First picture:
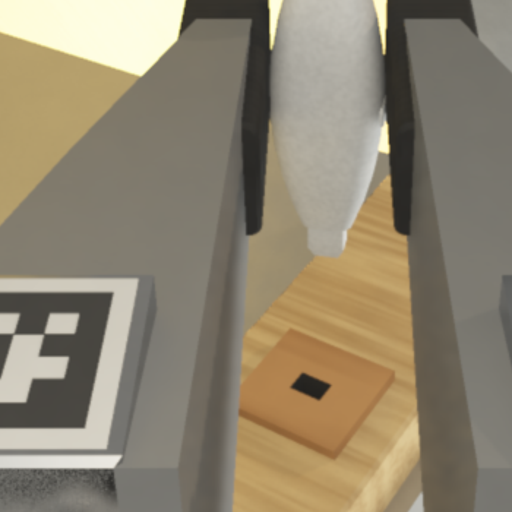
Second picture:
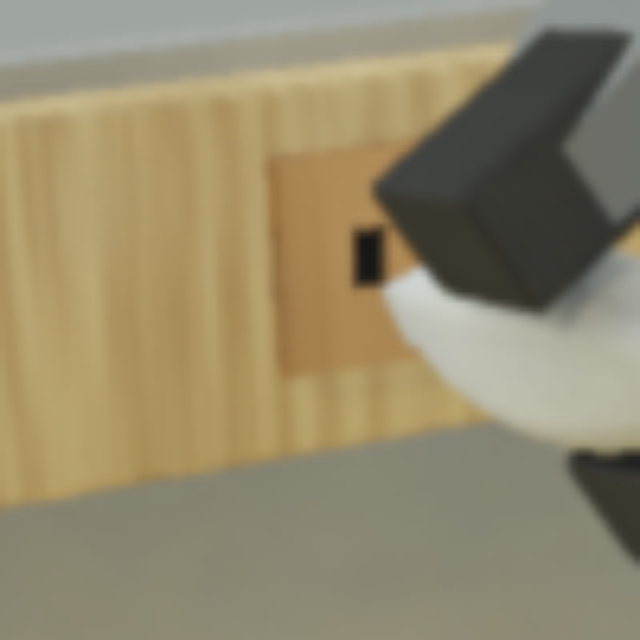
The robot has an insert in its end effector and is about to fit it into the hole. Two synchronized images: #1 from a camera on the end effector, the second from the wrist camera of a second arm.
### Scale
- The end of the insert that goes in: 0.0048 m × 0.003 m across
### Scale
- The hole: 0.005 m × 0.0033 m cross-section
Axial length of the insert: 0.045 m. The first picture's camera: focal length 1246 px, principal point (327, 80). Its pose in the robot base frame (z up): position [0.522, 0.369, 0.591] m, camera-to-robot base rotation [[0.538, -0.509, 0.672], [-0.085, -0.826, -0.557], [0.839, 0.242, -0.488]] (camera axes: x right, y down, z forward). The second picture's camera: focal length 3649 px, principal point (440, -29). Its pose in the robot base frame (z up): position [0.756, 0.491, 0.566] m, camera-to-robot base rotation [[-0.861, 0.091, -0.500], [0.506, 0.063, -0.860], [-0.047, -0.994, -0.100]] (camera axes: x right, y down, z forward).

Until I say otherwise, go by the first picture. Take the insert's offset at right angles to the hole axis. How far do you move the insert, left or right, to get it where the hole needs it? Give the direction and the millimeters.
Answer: 4.6 mm left
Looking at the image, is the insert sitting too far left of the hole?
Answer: No
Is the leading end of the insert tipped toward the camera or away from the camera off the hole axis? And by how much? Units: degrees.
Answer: toward, 1°
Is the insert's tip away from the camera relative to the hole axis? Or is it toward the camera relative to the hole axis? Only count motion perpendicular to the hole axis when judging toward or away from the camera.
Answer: away
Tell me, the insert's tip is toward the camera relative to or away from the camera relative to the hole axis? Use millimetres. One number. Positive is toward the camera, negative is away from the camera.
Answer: -6.2
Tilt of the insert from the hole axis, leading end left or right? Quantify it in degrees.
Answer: left, 5°
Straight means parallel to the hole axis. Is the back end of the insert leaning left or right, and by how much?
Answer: Right, 5°
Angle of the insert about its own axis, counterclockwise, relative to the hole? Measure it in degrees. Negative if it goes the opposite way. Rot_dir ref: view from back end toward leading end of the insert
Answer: 22
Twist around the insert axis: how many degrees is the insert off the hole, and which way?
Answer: 22°, counterclockwise
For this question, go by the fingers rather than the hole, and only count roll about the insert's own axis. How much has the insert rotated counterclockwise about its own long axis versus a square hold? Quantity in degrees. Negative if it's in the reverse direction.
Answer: -11
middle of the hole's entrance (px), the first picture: (310, 386)
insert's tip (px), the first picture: (327, 251)
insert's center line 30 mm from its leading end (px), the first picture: (327, 63)
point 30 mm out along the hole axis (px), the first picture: (288, 222)
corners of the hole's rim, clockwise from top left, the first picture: (302, 372), (332, 384), (319, 400), (289, 387)
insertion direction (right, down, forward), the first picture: [0.09, 0.83, 0.56]
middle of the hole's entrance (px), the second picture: (369, 257)
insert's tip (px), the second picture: (403, 305)
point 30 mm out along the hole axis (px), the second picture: (569, 310)
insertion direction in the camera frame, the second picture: [-0.51, -0.06, 0.86]
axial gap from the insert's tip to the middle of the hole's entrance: 18.8 mm
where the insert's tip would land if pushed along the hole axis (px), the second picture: (286, 272)
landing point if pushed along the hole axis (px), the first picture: (338, 349)
